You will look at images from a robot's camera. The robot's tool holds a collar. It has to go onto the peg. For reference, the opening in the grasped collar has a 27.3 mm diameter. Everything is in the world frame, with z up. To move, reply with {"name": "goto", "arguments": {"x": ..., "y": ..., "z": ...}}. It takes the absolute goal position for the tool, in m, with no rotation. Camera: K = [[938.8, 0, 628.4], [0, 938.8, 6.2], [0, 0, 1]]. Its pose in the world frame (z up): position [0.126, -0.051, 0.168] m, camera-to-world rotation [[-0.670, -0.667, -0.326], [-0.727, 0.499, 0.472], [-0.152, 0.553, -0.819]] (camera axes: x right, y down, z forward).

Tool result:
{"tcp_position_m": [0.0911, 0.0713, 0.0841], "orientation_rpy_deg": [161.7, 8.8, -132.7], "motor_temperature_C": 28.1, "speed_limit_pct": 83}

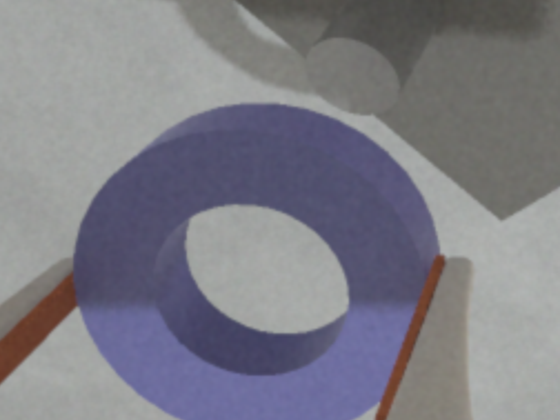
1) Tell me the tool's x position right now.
0.0911 m
